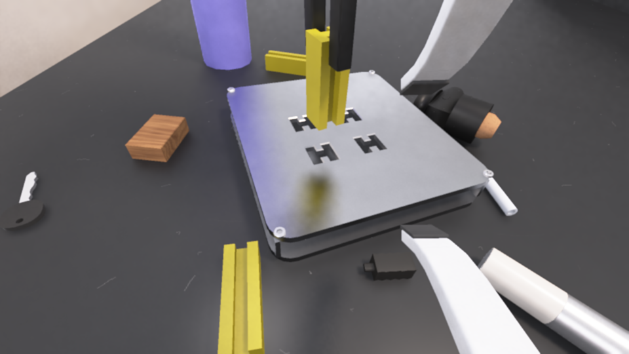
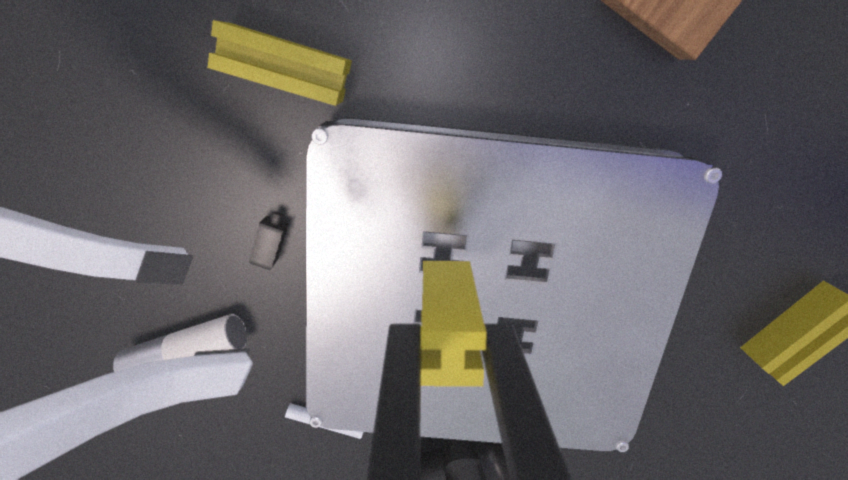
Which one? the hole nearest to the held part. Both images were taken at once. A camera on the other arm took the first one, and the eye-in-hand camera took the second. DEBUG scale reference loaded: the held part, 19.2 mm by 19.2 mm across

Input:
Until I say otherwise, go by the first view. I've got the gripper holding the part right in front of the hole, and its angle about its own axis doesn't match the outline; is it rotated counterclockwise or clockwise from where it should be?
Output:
It's rotated 6° counterclockwise from where it should be.

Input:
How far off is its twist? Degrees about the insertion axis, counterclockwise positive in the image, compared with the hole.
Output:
+6

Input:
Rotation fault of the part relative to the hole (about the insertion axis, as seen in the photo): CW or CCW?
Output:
CCW

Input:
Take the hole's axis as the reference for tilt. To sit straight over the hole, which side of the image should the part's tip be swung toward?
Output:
Left

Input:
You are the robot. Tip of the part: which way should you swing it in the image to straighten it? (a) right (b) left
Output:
b

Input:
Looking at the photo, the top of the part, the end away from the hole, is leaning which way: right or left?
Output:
left
